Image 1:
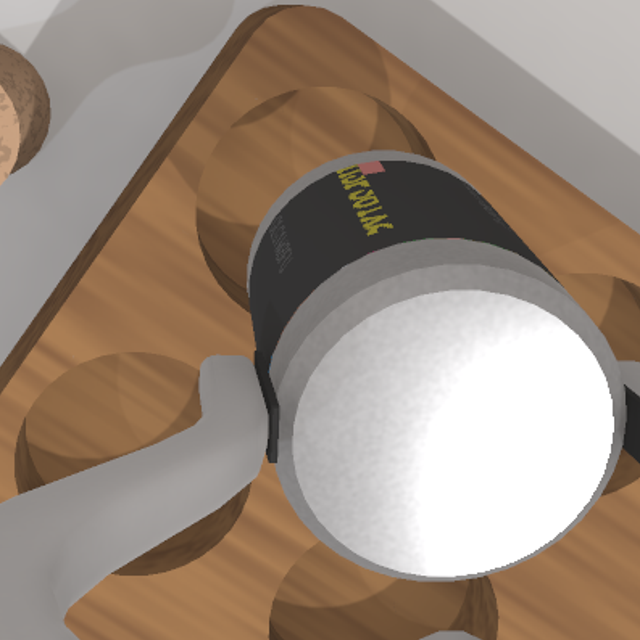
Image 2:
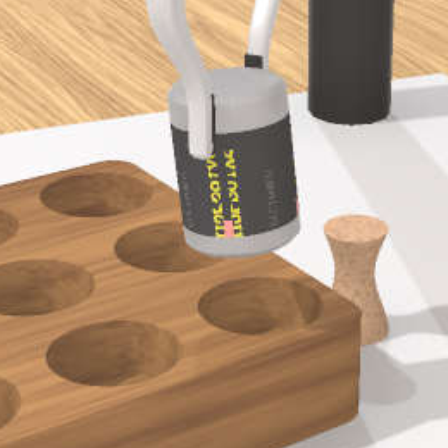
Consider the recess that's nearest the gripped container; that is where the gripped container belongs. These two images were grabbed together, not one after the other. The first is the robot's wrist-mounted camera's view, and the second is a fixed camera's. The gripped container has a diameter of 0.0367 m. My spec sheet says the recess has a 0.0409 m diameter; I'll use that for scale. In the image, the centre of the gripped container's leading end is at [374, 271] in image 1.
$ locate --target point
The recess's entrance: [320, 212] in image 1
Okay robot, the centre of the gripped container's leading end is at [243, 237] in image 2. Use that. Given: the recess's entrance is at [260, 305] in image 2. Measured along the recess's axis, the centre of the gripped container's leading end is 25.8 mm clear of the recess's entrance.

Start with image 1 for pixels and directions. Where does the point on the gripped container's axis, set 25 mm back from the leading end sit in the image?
[405, 338]
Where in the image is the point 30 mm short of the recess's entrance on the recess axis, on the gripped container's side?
[350, 249]
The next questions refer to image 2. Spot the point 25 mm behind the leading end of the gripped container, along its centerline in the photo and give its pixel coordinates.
[235, 164]
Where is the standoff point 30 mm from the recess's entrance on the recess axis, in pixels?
[260, 222]
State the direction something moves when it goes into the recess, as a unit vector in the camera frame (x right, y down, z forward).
[-0.07, 0.91, 0.42]
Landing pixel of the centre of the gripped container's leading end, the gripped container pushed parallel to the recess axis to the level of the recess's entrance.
[244, 308]
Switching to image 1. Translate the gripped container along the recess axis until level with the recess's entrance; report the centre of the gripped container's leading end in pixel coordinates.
[345, 237]
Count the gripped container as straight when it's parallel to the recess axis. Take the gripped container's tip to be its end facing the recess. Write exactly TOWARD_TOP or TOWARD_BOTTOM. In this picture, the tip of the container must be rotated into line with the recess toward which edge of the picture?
TOWARD_BOTTOM
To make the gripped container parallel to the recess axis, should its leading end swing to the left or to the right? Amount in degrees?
1 deg left
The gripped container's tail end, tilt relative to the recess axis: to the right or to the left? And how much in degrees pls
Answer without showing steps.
1 deg left
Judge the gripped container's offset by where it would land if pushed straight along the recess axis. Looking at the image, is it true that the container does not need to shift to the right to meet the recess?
Yes
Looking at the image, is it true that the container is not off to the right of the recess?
No
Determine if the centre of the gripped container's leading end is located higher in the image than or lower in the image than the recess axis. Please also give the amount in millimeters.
4.2 mm lower
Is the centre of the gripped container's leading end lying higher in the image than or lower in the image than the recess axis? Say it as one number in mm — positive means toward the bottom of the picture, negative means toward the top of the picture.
4.2
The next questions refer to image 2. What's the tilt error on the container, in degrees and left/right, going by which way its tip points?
6° right
